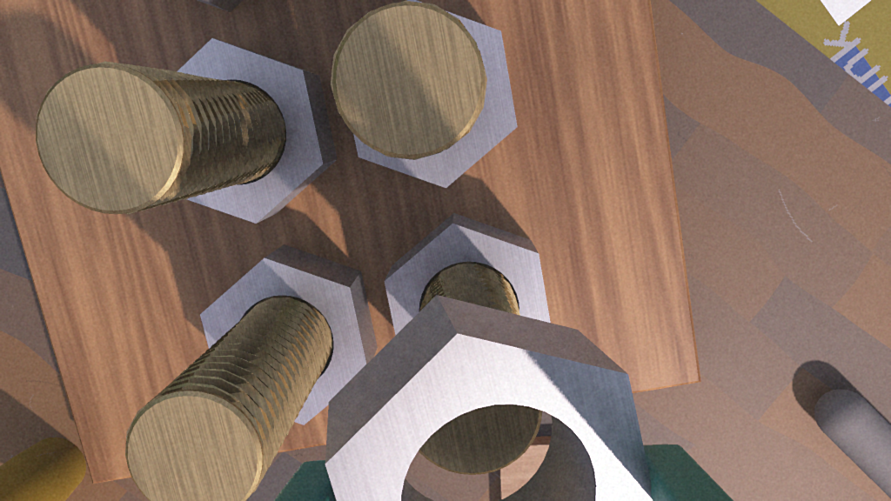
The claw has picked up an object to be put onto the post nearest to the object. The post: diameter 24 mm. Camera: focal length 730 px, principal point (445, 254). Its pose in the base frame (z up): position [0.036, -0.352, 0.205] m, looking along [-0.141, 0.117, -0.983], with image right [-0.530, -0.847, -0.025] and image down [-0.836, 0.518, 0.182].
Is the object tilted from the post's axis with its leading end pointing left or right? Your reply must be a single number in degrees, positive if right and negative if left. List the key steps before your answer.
Leading end at (472, 431)
20 mm back along its center line: (499, 497)
If it were straight, that would be at (474, 498)
The difference has a component of 25.6 px right
At about 8.02 px/mm, that's 25.6 / 8.02 = 3.2 mm
Its back end leans asin(3.2 / 20) = 9° that way, so its leading end points left
Answer: -9
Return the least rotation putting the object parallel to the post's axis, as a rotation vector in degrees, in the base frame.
[-8, 5, 0]
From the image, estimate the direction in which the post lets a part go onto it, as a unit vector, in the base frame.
[0.00, 0.00, -1.00]
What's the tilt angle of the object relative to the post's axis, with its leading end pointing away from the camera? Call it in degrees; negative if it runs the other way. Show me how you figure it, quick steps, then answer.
Leading end at (472, 431)
20 mm back along its center line: (499, 497)
If it were straight, that would be at (474, 498)
The difference has a component of 0.1 px closer to the camera
At about 7.39 px/mm, that's 0.1 / 7.39 = 0.0 mm
Its back end leans asin(0.0 / 20) = 0° that way
Answer: 0
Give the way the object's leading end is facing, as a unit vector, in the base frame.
[0.08, 0.14, -0.99]
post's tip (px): (471, 411)
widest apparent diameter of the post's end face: 134 px
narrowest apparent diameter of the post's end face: 125 px
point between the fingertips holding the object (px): (489, 465)
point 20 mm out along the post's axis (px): (473, 468)
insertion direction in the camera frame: [0.02, -0.18, 0.98]
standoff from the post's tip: 7.9 mm
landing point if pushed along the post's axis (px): (471, 410)
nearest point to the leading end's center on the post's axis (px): (472, 431)
